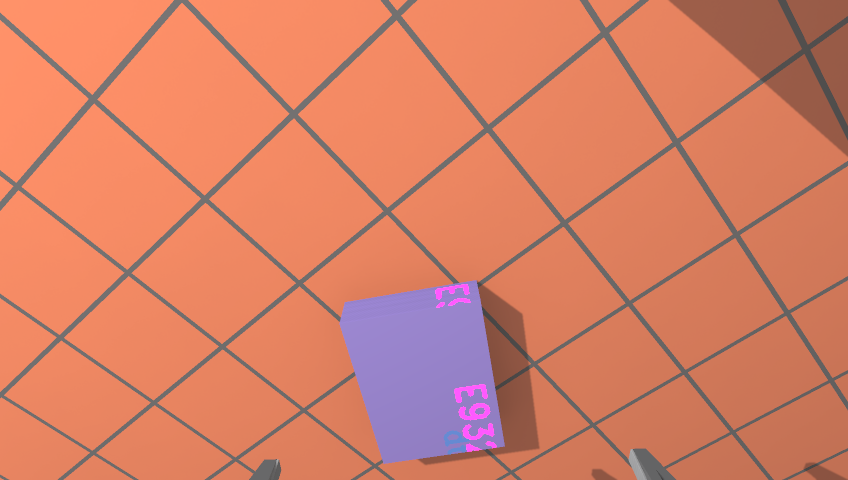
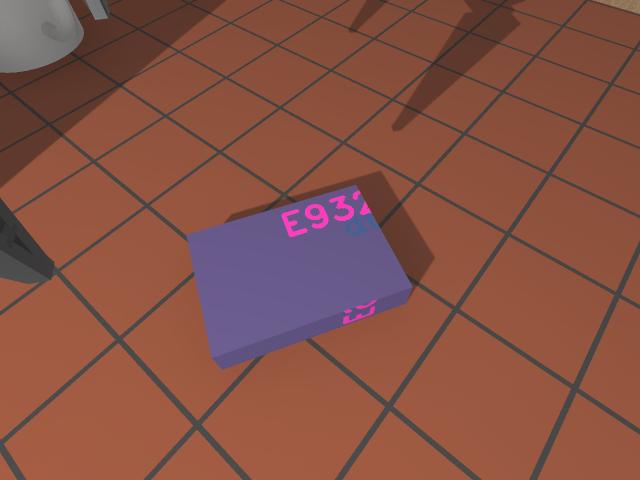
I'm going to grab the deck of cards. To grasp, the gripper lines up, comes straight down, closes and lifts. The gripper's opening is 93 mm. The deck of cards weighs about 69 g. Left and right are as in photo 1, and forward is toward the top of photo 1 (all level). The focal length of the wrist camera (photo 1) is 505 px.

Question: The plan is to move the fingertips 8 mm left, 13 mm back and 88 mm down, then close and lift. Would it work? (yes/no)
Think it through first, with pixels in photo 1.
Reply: Open fingertips: (315, 317) and (529, 310)
Their height above the table: 10 mm
Way in: clear.
The fingers overlap it by 7 mm from their tips.
Width at the pads: 60 mm
Once gripped, the pads press on it head-on.
Weight: about 69 g
Center of mass: (427, 376), 37 mm horizontally from the middle of where it's gripped
The pads can hold that.
Answer: yes
